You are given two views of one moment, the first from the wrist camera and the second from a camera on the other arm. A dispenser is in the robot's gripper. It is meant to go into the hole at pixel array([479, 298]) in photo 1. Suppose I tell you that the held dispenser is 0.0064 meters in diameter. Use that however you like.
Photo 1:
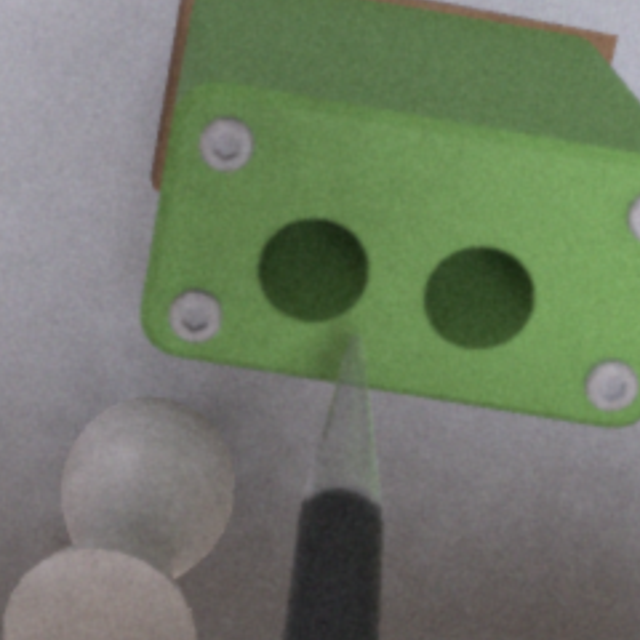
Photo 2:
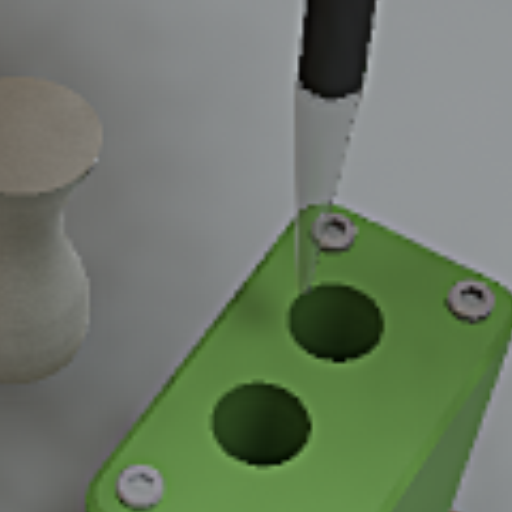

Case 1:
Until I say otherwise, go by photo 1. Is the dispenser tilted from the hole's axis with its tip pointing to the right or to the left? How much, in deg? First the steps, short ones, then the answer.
Tip at (356, 340)
30 mm back along its center line: (341, 518)
If it were straight, that would be at (378, 500)
The difference has a component of 40.8 px to the left
At about 13.13 px/mm, that's 40.8 / 13.13 = 3.1 mm
Its tail end leans asin(3.1 / 30) = 6° that way, so its tip points to the right
Answer: Right, 6 degrees

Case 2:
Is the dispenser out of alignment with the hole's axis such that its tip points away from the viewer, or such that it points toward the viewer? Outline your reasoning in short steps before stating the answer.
Tip at (356, 340)
30 mm back along its center line: (341, 518)
If it were straight, that would be at (378, 500)
The difference has a component of 10.5 px away from the viewer
At about 11.83 px/mm, that's 10.5 / 11.83 = 0.9 mm
Its tail end leans asin(0.9 / 30) = 2° that way, so its tip points toward the viewer
Answer: Toward

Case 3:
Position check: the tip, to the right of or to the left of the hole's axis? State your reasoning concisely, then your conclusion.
Tip at (356, 340), hole at (479, 298)
Gap along the axis ≈ 8.8 mm
Pushed straight in, it lands at (350, 303)
Its miss has a component of 126.1 px to the left
Scale that way ≈ 10.21 px/mm
Offset = 126.1 / 10.21 = 12.4 mm
Answer: Left

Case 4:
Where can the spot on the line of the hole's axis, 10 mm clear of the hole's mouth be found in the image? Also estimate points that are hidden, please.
(493, 339)

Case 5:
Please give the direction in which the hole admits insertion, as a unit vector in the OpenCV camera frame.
[0.01, -0.27, 0.96]

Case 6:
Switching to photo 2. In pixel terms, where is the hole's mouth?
(260, 423)

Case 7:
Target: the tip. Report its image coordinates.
(303, 291)

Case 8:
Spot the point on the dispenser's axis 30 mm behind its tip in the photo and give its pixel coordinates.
(330, 83)

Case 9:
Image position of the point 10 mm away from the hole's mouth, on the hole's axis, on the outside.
(269, 374)

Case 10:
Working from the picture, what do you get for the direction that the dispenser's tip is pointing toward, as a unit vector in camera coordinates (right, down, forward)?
[0.06, 0.63, 0.77]

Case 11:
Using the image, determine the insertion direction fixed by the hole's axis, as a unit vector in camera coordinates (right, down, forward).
[0.06, 0.54, 0.84]

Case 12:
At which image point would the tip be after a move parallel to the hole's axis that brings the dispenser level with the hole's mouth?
(295, 336)

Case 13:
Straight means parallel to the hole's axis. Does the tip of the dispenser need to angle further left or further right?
Further left
